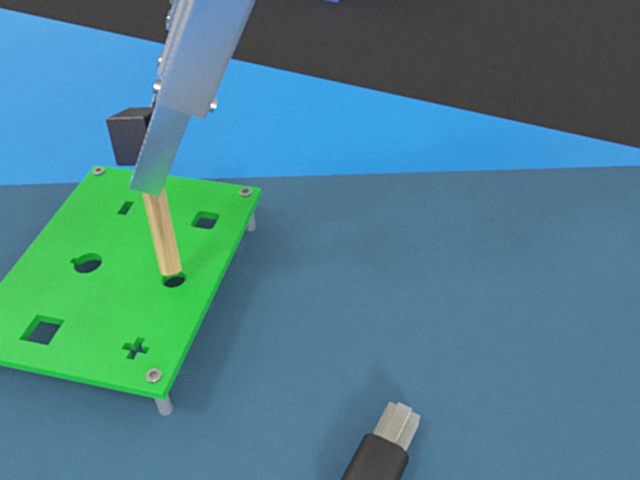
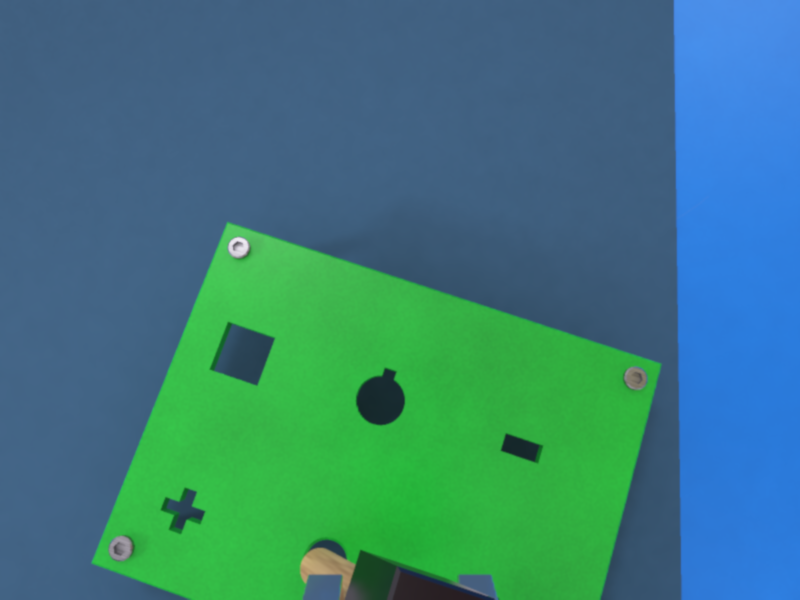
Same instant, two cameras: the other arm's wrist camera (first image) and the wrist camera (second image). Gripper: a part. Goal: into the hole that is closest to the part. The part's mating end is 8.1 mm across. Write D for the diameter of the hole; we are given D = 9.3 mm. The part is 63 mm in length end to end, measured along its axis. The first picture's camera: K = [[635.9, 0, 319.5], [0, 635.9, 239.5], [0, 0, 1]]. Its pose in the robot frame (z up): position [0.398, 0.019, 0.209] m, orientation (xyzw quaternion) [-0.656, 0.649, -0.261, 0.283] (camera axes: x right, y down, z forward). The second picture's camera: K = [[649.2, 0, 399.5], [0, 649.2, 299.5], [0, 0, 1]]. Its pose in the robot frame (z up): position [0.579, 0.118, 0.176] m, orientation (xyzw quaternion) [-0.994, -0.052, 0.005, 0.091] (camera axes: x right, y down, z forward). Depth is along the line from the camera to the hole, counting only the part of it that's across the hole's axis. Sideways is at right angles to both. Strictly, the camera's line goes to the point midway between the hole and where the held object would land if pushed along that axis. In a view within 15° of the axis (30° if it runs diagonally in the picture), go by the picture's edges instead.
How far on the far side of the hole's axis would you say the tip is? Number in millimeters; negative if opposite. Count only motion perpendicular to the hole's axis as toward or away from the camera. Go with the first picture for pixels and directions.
-1.0
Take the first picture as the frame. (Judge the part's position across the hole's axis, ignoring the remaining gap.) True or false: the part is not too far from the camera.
True
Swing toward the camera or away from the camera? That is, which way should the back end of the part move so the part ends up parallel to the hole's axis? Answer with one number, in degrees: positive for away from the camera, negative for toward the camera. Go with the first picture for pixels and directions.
-20
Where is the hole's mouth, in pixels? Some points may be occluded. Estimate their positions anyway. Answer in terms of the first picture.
(173, 278)
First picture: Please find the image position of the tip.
(171, 270)
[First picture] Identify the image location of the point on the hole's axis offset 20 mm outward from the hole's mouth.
(163, 242)
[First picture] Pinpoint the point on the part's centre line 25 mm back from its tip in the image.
(157, 211)
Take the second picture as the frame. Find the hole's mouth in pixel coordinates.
(326, 561)
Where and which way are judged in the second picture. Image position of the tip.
(318, 567)
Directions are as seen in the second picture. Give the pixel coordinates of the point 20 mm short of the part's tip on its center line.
(343, 584)
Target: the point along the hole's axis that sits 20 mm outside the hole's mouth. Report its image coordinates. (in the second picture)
(314, 583)
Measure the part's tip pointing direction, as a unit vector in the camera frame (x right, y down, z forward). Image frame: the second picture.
[-0.35, 0.22, 0.91]
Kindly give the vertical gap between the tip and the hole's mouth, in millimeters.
5.5
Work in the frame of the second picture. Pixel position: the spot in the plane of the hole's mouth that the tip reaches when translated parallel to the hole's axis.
(321, 562)
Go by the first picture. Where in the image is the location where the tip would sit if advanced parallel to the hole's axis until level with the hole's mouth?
(173, 279)
